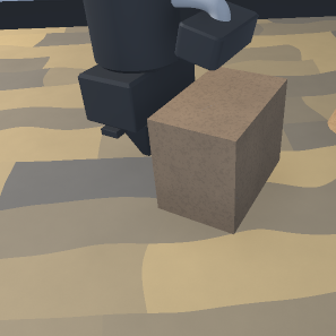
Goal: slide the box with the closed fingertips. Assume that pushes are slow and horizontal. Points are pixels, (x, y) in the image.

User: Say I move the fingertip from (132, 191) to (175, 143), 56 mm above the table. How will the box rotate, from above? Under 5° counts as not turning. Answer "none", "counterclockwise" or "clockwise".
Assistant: clockwise
